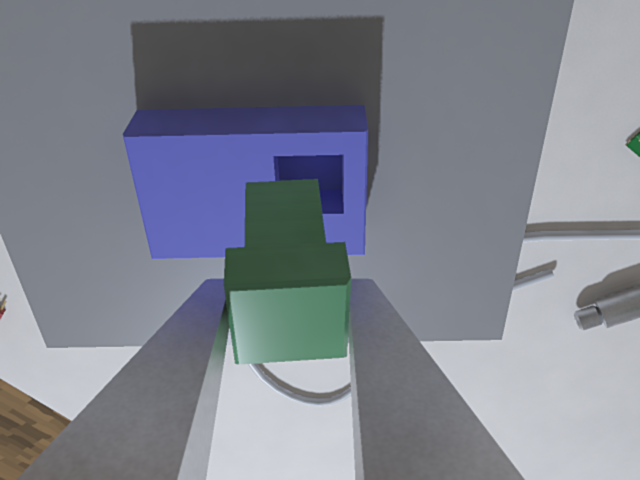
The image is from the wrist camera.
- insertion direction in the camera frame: [0.00, -0.59, 0.81]
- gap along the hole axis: 22.8 mm
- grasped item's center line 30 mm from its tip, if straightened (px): (275, 290)
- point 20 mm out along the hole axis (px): (308, 227)
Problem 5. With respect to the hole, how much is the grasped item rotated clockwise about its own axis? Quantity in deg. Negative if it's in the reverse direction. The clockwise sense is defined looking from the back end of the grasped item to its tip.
1
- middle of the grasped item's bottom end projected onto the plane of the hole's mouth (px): (287, 161)
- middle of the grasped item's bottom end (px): (282, 208)
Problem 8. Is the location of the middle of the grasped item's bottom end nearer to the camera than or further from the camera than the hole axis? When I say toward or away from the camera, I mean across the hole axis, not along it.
nearer
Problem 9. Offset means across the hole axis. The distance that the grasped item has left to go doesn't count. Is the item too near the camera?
Yes
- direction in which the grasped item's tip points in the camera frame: [-0.08, -0.66, 0.75]
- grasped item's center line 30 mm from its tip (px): (288, 300)
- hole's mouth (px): (309, 185)
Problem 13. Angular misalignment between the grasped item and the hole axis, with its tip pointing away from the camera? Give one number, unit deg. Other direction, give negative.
-5
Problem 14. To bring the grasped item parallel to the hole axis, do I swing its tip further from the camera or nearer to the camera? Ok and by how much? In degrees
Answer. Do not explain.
further, 5°
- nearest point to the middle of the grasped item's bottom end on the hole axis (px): (308, 233)
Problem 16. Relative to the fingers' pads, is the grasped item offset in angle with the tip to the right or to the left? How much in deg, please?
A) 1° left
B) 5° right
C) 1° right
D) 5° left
D
